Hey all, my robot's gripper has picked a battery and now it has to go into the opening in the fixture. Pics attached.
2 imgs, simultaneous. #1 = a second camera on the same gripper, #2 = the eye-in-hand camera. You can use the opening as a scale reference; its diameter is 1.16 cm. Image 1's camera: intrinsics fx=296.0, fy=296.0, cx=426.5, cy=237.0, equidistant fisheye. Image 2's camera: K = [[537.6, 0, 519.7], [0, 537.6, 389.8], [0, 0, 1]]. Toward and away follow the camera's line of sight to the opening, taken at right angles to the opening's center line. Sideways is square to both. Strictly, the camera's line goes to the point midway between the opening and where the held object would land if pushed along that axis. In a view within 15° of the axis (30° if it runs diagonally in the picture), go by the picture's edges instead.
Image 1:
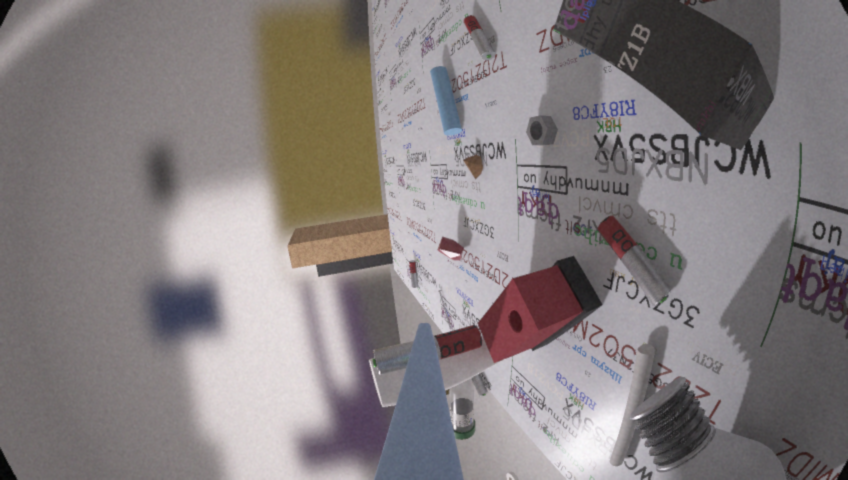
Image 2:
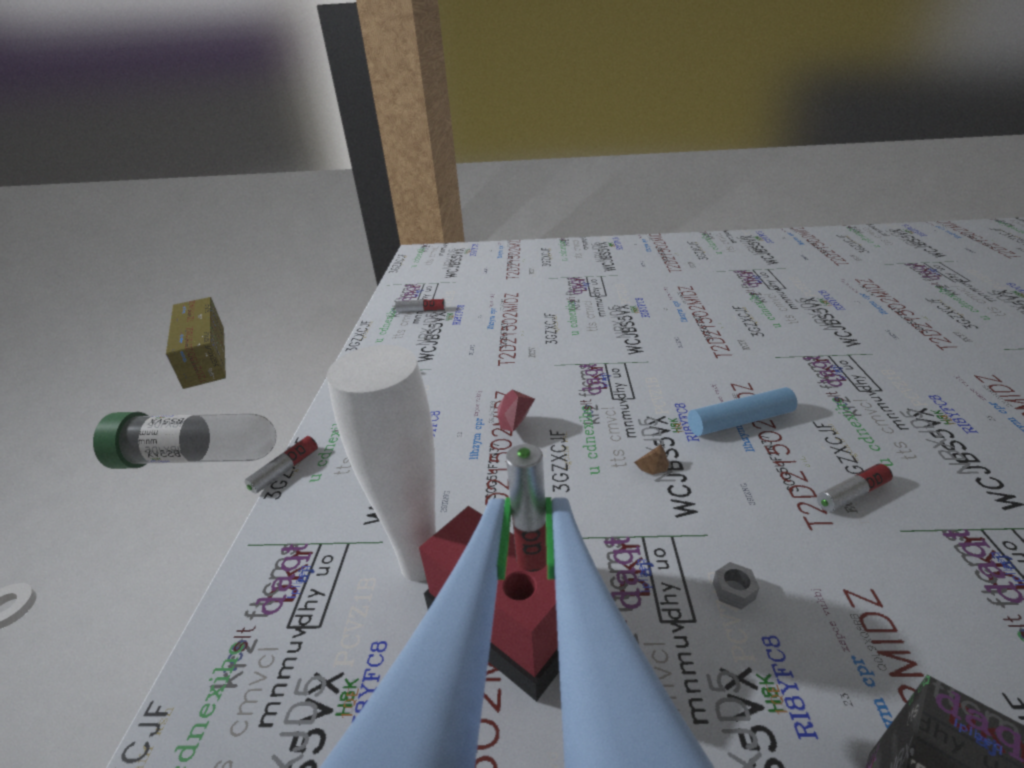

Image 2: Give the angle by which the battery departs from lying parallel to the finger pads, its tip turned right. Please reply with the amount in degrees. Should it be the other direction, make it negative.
1.4

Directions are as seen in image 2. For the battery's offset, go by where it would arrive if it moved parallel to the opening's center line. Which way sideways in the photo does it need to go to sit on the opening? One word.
left

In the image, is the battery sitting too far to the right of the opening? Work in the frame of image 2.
Yes

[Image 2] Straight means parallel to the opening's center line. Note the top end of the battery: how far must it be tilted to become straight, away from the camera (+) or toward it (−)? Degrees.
-2.2°

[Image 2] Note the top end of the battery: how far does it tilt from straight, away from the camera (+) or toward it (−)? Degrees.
2.2°

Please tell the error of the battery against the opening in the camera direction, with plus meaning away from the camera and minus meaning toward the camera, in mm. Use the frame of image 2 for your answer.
-9.2 mm
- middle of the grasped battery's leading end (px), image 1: [477, 335]
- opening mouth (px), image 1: [515, 321]
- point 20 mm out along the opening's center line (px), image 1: [480, 332]
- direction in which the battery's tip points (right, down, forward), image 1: [0.95, -0.17, 0.27]
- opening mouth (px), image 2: [519, 585]
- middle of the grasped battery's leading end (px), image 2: [532, 559]
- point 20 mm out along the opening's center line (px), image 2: [516, 550]
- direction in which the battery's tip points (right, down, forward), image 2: [0.07, 0.84, 0.54]
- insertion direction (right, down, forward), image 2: [0.05, 0.82, 0.57]
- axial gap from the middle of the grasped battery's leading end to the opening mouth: 26.2 mm
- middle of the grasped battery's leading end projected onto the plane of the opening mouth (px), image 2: [535, 607]
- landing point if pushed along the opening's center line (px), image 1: [526, 319]
